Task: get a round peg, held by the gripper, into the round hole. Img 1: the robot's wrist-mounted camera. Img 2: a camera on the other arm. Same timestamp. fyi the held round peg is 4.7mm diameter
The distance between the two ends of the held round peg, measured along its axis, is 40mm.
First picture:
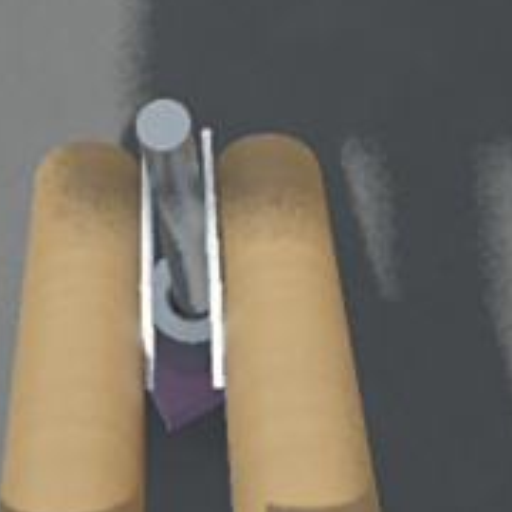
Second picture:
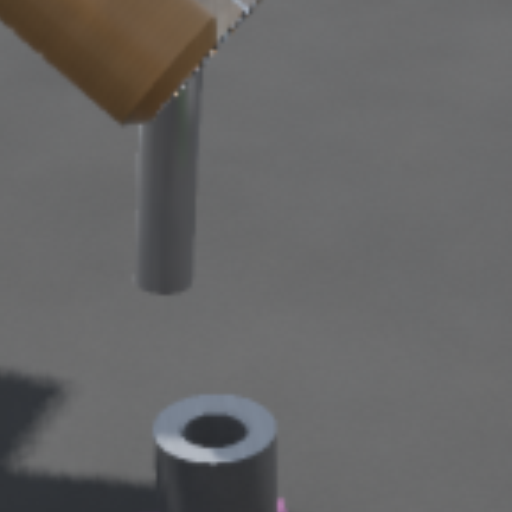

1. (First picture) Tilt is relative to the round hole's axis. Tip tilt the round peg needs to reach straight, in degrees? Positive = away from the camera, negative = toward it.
+2°

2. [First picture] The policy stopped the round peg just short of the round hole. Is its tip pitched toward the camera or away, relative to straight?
Its tip is pitched toward the camera.

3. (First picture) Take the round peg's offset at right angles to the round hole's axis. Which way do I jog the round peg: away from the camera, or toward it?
away

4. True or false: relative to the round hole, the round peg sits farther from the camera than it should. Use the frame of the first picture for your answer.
False

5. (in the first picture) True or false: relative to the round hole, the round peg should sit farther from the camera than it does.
True

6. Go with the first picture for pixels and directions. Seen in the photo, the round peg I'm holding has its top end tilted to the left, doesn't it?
Yes

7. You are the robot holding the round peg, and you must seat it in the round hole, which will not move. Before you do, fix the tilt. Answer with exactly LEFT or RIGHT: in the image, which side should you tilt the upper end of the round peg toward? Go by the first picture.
RIGHT

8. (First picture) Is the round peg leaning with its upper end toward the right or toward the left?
Its upper end is leaning toward the left.
